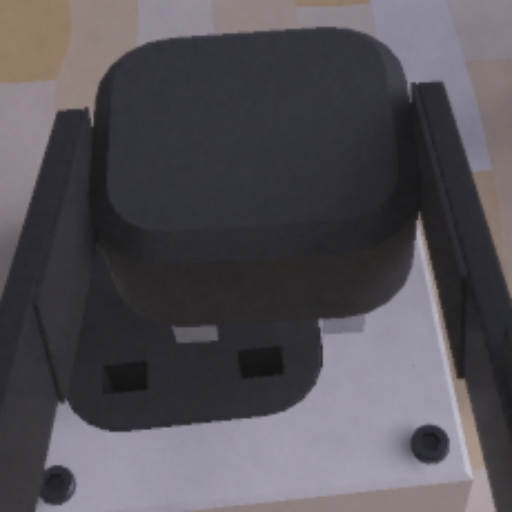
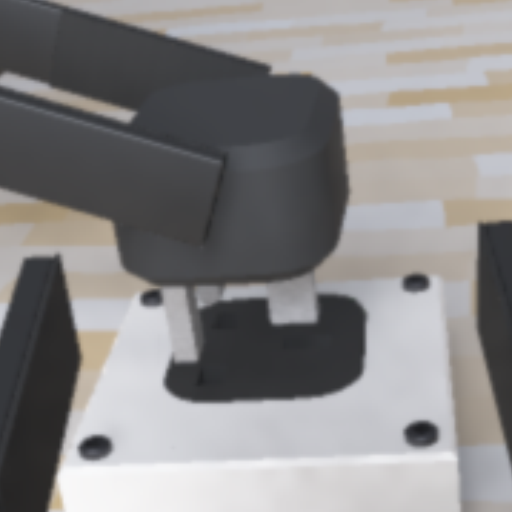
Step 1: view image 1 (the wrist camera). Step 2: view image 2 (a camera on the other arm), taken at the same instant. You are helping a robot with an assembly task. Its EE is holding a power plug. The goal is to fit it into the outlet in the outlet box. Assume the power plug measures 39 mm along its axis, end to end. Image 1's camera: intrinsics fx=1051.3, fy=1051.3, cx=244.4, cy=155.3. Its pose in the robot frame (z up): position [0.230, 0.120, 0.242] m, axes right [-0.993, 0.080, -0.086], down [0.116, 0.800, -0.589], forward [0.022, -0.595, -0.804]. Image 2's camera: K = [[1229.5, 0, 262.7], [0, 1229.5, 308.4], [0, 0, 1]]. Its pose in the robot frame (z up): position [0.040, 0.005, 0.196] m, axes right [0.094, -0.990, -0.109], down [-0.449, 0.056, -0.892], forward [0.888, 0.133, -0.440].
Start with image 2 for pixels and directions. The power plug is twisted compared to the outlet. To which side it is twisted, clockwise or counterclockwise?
Clockwise

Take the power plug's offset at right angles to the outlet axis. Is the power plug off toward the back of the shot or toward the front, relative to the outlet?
Toward the front

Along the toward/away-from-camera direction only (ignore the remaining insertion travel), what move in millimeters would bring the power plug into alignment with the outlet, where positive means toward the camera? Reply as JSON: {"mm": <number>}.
{"mm": -14}

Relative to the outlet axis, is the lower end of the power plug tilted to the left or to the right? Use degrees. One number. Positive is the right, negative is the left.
1
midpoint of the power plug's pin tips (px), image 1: (267, 272)
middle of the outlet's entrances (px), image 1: (189, 317)
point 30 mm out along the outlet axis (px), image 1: (162, 221)
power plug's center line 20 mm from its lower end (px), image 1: (259, 204)
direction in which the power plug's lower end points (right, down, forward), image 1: [0.07, 0.57, 0.82]
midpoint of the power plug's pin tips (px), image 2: (254, 321)
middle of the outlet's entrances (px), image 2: (268, 343)
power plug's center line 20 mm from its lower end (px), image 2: (238, 217)
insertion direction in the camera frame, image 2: [0.11, 0.89, 0.44]
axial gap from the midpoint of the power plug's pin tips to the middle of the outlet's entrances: 12 mm
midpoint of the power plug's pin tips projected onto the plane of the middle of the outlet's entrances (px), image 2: (261, 380)
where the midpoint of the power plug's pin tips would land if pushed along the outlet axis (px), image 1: (272, 308)

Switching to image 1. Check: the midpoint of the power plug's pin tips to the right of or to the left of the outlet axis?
right

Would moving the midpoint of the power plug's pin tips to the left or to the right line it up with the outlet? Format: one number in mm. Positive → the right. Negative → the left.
-14
